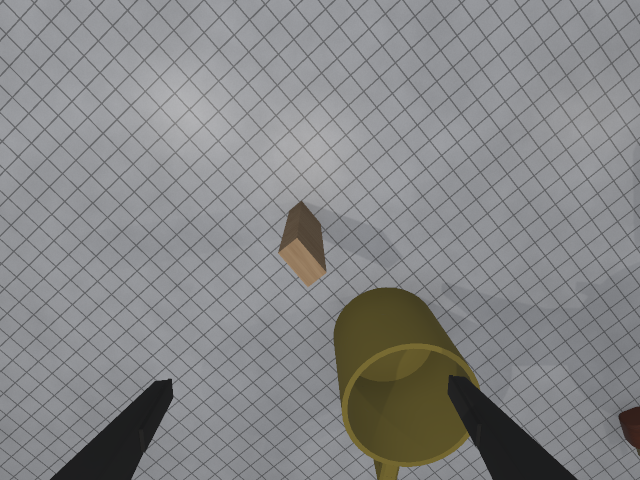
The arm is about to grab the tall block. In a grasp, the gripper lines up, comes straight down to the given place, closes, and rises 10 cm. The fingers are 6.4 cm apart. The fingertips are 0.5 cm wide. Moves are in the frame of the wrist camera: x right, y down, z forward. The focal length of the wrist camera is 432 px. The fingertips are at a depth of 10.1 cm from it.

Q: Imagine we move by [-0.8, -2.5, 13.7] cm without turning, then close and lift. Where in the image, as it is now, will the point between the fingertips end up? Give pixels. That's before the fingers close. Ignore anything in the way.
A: [301, 255]

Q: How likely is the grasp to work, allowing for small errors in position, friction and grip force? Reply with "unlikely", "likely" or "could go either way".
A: likely

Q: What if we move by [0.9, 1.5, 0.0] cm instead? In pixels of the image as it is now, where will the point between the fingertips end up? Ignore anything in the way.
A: [351, 450]

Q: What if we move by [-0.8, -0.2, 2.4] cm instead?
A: [284, 349]
